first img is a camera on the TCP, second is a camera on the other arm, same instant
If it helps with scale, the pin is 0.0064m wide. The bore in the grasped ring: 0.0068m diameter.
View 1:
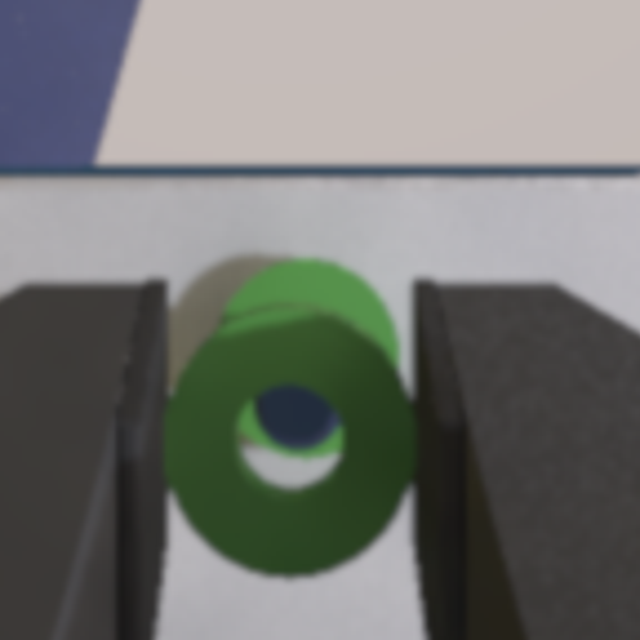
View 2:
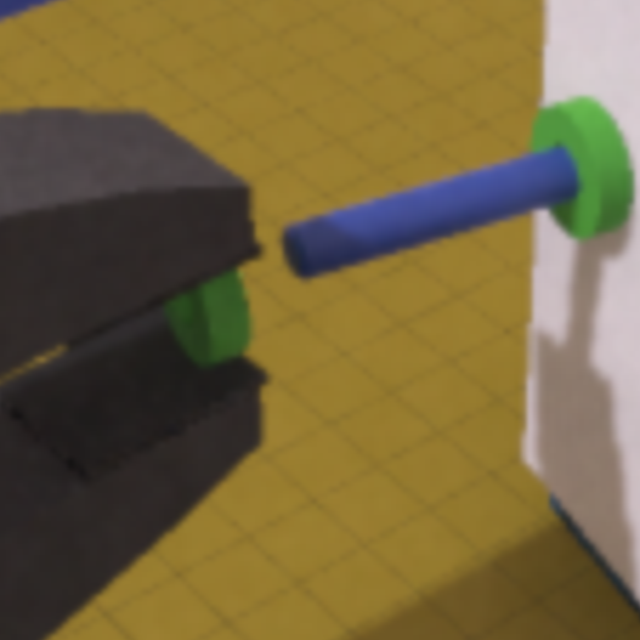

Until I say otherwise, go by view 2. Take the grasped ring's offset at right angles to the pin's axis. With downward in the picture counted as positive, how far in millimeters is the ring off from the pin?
+1 mm
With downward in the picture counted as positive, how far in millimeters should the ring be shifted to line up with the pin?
-1 mm
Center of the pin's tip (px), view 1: [298, 402]
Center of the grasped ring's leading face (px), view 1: [291, 430]
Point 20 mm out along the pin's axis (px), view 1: [291, 438]
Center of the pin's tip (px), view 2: [290, 254]
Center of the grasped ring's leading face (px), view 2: [220, 282]
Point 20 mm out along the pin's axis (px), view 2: [119, 305]
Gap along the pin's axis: 0.9 cm
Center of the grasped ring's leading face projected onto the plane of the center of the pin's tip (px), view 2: [293, 260]
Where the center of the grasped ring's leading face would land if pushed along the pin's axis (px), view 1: [294, 415]
